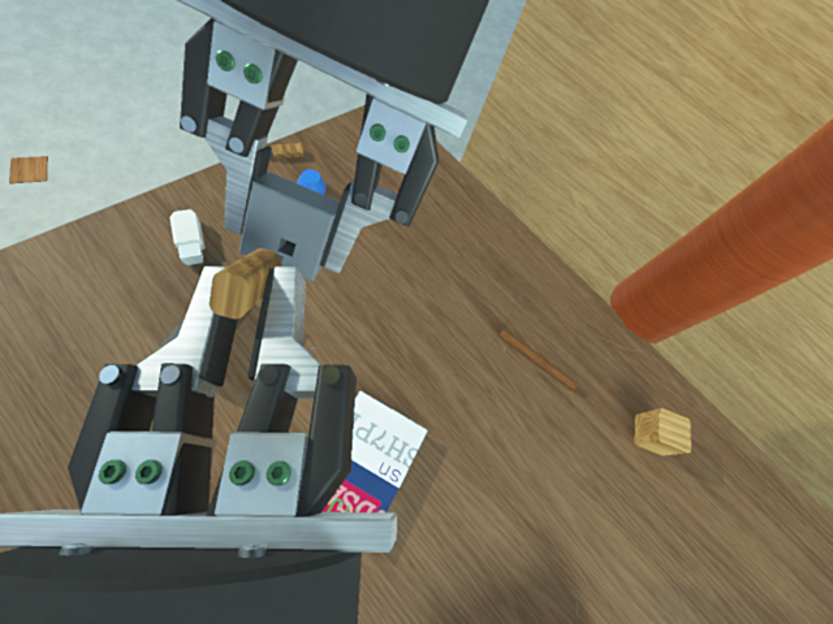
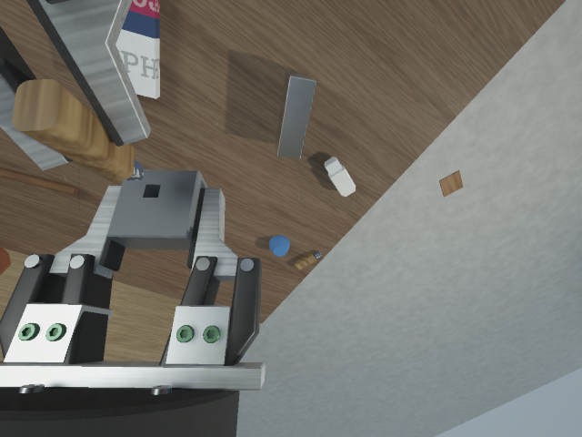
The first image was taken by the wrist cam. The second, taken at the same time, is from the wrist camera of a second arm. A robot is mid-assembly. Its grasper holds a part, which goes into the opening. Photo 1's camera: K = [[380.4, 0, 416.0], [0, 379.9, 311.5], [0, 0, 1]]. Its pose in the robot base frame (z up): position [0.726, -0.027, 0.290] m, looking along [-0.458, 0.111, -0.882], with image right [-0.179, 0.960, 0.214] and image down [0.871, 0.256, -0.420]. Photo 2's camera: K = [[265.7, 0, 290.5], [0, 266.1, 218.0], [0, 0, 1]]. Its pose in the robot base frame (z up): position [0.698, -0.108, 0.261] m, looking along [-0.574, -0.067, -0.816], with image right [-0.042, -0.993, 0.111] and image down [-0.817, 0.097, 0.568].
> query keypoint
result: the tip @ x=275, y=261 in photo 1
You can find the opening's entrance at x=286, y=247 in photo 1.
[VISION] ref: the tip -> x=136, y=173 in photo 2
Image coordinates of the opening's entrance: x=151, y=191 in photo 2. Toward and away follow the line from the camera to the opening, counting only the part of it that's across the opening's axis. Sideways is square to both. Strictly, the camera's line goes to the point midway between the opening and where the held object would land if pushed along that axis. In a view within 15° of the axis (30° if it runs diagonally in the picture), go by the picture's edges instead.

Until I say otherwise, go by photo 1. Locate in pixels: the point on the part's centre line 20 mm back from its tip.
x=253, y=277

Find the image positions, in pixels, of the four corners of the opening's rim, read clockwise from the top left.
x=281, y=237, x=296, y=243, x=292, y=257, x=277, y=251

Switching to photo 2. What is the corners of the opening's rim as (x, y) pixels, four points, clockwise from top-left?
x=146, y=184, x=160, y=184, x=157, y=197, x=142, y=197

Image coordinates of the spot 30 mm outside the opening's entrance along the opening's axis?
x=102, y=137

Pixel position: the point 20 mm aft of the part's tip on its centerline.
x=95, y=144

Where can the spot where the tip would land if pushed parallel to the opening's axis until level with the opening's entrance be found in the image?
x=152, y=190

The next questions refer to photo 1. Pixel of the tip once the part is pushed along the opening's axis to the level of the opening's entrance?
x=286, y=248

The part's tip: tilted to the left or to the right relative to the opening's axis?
left

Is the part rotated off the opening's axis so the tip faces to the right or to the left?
left

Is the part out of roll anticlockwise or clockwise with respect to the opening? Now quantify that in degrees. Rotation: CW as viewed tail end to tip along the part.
5.8° anticlockwise

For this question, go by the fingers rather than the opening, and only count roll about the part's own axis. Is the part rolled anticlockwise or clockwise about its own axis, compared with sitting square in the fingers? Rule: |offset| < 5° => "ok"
clockwise

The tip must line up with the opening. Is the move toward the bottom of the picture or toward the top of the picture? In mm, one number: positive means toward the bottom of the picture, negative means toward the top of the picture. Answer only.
-0.2

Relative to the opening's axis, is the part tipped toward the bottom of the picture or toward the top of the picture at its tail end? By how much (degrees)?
10.0° up
